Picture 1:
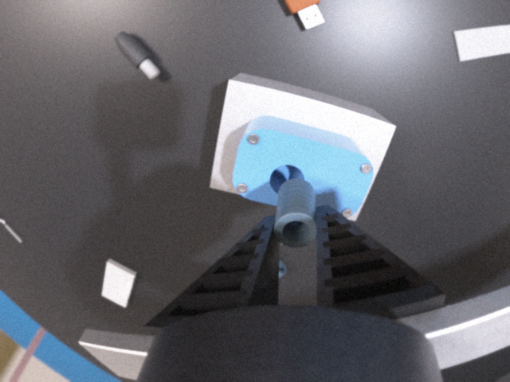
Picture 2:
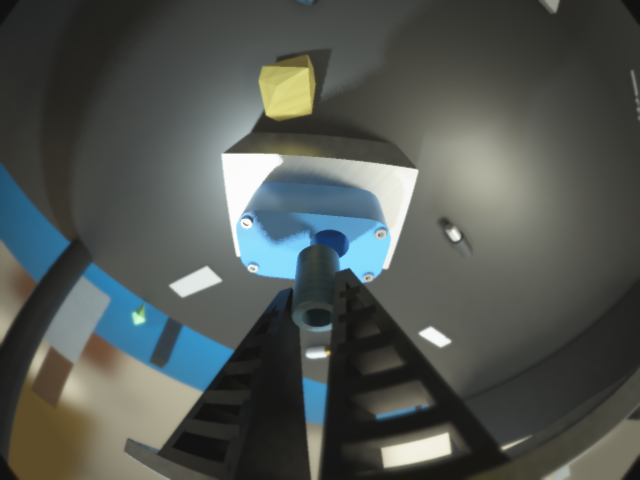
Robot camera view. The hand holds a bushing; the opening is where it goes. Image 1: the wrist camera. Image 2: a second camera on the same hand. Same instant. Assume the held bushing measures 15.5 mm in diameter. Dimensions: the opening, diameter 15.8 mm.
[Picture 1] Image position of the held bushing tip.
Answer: x=296, y=194

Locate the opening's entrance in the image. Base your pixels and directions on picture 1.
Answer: x=287, y=180

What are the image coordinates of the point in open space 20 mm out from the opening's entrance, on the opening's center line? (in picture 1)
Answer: x=287, y=204

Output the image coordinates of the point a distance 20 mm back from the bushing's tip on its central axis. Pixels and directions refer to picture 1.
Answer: x=296, y=223

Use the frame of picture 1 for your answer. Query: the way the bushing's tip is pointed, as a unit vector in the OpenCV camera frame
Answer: [0.12, -0.51, 0.85]

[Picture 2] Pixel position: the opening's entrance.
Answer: x=329, y=245

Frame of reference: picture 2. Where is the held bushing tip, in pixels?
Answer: x=318, y=261

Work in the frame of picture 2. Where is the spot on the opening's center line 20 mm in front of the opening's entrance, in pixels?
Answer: x=328, y=283

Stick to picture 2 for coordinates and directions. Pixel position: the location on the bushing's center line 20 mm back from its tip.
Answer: x=317, y=305

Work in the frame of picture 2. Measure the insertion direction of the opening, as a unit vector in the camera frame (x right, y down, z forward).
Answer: [0.04, -0.61, 0.79]

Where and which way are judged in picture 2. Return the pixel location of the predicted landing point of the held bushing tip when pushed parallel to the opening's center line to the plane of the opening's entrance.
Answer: x=319, y=243

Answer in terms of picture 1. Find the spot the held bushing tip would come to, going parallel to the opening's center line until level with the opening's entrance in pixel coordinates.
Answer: x=295, y=183

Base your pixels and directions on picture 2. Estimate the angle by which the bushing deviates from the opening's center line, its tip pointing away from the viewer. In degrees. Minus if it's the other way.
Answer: 2.0

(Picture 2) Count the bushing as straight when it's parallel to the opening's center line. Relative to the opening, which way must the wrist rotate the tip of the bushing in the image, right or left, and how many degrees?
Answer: Right, 2.4 degrees

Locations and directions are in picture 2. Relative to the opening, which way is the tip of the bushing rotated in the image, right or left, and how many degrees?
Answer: Left, 2.4 degrees

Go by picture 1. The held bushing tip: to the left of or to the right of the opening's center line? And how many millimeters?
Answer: Right, 4 mm
